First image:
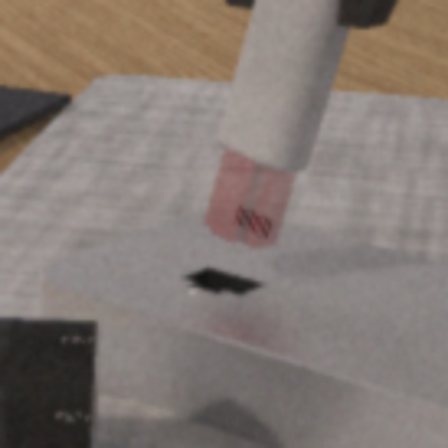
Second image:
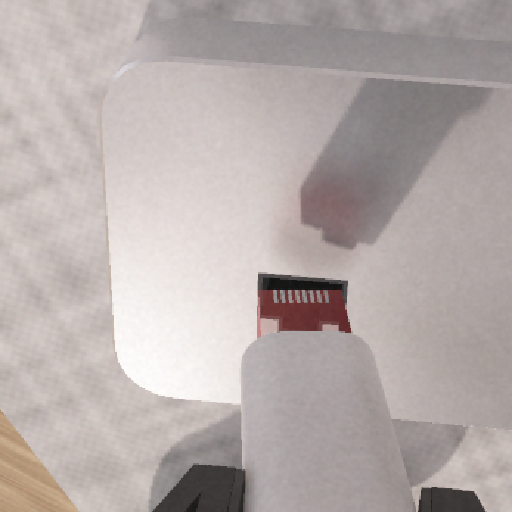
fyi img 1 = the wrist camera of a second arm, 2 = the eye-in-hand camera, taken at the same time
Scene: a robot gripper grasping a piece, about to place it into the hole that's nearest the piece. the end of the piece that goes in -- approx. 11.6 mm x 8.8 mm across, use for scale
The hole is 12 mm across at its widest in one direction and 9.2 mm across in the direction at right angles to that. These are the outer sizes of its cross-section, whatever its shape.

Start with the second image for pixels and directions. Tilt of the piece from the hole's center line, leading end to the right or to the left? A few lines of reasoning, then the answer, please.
Leading end at (298, 309)
30 mm back along its center line: (318, 442)
If it were straight, that would be at (272, 469)
The difference has a component of 40.6 px to the right
At about 8.98 px/mm, that's 40.6 / 8.98 = 4.5 mm
Its rear end leans asin(4.5 / 30) = 9° that way, so its leading end points to the left
Answer: Left
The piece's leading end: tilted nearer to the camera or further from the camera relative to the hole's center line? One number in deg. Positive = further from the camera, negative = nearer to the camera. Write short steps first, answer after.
If it were straight, the piece would be seen about 37° from end-on
It's seen about 29° from end-on
Its rear end leans 37 - 29 = 8° nearer to the camera, so its leading end points further from the camera
Answer: 8
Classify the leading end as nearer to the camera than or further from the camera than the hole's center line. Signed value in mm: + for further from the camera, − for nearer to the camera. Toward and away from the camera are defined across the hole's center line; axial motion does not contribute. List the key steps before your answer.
The second image: leading end at (298, 309), hole at (301, 299)
The first image: leading end at (239, 235), hole at (223, 281)
Let g be the gap along the axis, d the offset away from the second image's camera, and s the offset to the right in the second image
s ≈ -0.2 mm
In the second image it looks 1.5 mm out along the axis: 0.59 g + 0.81 d = 1.5
In the first image it looks 8.2 mm out along the axis: 0.94 g - 0.26 d - 0.22 s = 8.2
Solving: g = 7.6 mm, d = -3.7 mm
Answer: -3.7
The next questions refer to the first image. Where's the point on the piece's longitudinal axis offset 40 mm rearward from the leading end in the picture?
(302, 14)
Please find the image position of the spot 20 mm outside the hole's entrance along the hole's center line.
(229, 171)
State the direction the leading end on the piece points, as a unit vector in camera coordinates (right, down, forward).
[-0.25, 0.89, 0.39]
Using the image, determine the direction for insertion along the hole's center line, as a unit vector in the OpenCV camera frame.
[-0.04, 0.91, 0.41]
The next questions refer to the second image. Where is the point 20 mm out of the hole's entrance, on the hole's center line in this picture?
(287, 389)
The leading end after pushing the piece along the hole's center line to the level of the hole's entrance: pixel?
(303, 278)
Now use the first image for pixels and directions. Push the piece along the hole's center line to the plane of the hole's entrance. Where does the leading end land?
(236, 276)
